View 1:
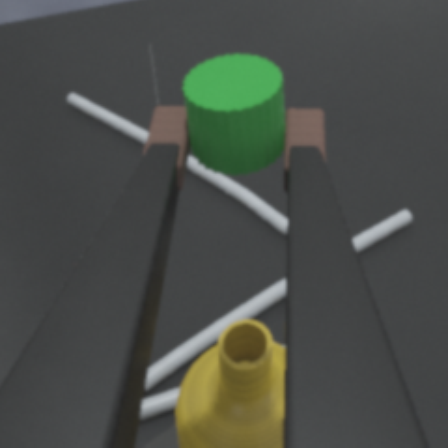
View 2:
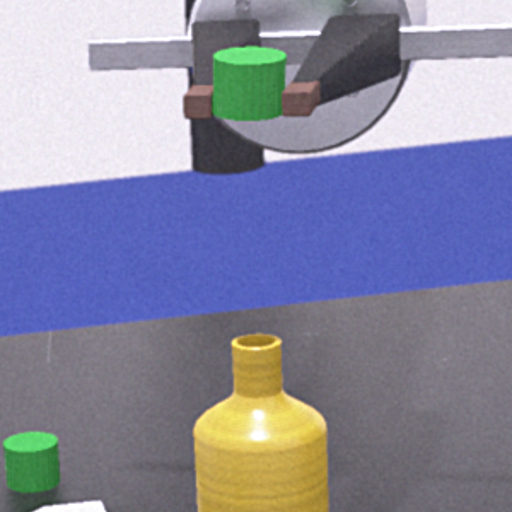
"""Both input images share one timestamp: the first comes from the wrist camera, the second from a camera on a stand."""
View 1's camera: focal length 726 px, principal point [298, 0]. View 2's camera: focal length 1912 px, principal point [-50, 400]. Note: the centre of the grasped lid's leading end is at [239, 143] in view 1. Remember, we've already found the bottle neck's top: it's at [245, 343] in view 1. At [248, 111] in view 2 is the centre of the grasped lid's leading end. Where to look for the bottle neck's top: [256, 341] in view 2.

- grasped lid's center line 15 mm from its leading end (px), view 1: [233, 84]
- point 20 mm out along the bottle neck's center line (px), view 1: [244, 292]
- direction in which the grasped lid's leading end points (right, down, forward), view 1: [0.04, 0.88, 0.47]
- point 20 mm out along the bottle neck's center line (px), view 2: [253, 275]
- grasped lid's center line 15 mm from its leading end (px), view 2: [249, 58]
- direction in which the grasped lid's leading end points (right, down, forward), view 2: [0.04, 0.91, 0.40]
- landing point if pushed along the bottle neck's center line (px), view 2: [257, 342]
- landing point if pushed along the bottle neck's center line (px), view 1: [243, 340]
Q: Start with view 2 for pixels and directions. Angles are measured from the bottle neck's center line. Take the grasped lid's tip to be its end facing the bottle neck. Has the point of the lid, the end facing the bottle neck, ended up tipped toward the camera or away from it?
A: Away from it
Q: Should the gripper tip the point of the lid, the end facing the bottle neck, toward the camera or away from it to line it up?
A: Toward the camera
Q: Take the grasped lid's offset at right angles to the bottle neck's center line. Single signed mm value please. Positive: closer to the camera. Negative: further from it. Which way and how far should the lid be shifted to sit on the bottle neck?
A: -1
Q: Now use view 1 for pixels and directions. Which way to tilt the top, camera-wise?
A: Toward the camera.
